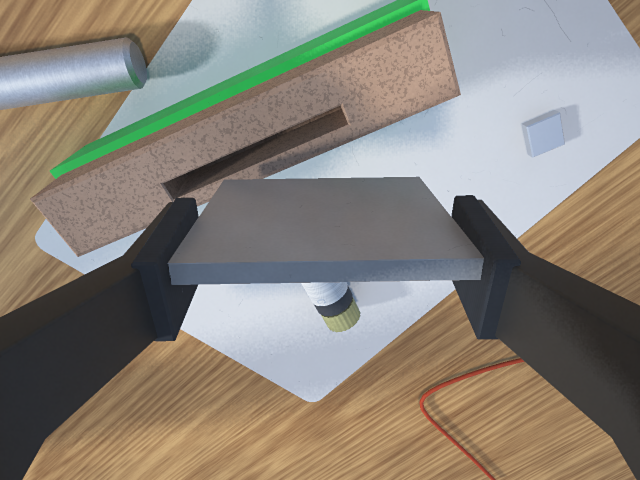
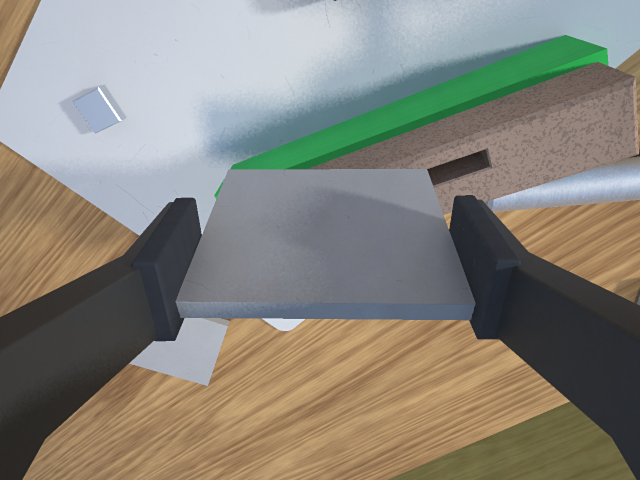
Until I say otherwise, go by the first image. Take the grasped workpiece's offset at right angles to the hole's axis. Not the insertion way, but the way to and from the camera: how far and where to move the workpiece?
7.3 mm closer to the camera

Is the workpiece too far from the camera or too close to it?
Too far from the camera, by 7.3 mm.

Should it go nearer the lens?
Yes

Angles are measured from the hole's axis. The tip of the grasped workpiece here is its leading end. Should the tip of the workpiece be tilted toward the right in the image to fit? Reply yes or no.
no

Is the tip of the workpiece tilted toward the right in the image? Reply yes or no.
yes

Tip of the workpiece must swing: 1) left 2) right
1

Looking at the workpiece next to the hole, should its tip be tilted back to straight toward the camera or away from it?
Its tip should be tilted back toward the camera.

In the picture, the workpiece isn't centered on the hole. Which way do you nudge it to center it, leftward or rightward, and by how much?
Leftward, 24.5 mm

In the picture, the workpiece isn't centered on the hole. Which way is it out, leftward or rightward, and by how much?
Rightward, 24.5 mm

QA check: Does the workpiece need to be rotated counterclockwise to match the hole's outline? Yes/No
Yes
